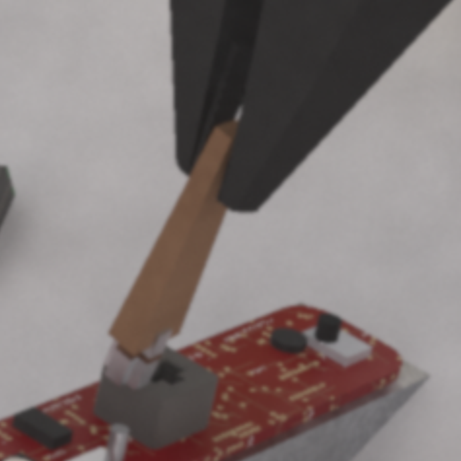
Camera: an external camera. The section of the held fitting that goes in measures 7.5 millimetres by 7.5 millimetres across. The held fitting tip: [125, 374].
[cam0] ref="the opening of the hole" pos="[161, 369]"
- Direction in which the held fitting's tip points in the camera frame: [-0.40, 0.83, 0.40]
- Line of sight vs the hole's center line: 62 deg
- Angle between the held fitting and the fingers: 15 deg
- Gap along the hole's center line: 2 mm
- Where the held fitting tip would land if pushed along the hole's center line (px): [122, 387]
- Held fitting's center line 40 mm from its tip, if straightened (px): [172, 159]
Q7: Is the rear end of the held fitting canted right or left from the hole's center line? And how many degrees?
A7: Right, 10 deg
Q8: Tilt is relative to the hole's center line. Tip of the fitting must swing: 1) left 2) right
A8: 2
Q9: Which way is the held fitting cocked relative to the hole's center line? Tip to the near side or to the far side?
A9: Far side
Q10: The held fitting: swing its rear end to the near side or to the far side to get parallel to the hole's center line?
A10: Far side
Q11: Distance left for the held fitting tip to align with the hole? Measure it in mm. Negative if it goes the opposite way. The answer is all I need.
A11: -6
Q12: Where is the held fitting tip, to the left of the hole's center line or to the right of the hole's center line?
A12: Left
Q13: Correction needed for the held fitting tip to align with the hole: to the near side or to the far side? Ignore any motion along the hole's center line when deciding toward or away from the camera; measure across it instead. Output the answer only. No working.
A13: Far side
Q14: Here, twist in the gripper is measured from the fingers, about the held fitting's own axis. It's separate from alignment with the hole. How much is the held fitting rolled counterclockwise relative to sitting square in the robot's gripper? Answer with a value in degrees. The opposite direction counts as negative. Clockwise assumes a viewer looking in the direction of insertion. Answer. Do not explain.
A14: 22
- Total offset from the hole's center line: 10 mm
